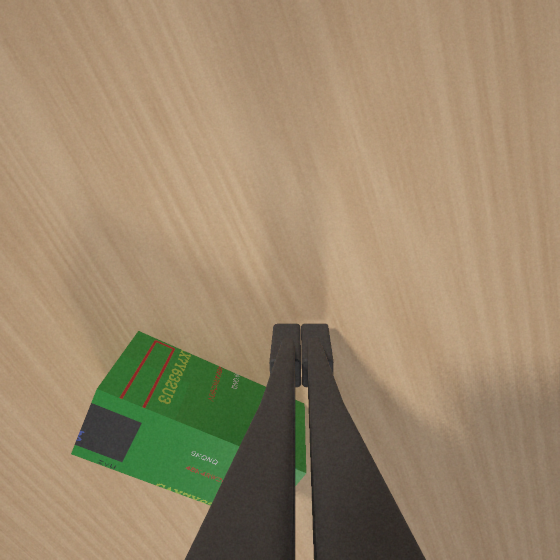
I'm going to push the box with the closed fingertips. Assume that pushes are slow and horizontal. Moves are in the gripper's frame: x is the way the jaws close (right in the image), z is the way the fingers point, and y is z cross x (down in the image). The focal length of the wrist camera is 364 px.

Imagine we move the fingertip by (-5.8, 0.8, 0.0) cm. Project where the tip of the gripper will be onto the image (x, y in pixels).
(142, 355)

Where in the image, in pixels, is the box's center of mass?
(199, 426)

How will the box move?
It slides, and turns counterclockwise by about 20° (seen from above).
